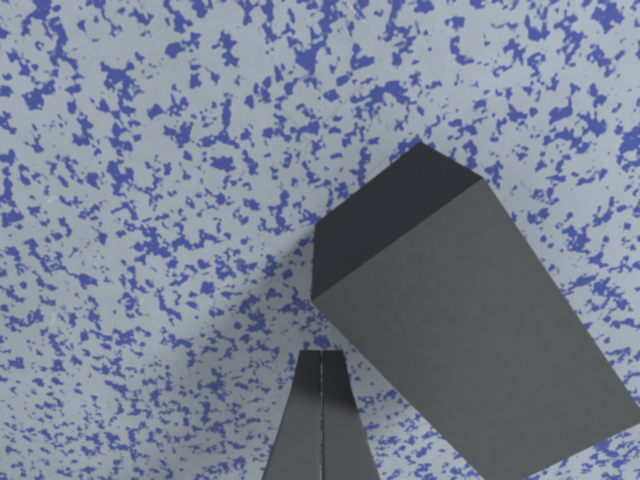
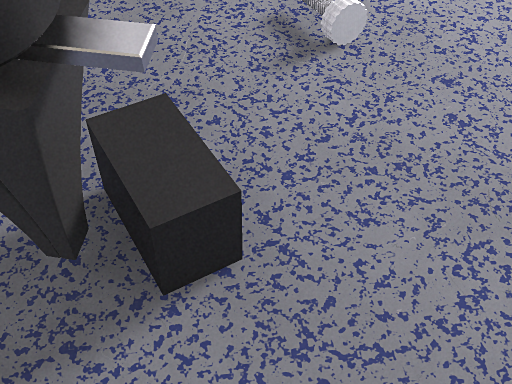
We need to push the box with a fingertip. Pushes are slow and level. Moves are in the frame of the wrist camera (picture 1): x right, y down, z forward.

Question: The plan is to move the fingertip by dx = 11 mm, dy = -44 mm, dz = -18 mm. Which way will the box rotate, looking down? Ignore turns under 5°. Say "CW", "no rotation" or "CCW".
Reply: CW

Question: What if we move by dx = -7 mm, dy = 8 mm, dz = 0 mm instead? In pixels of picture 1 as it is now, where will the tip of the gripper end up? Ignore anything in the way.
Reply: (298, 389)
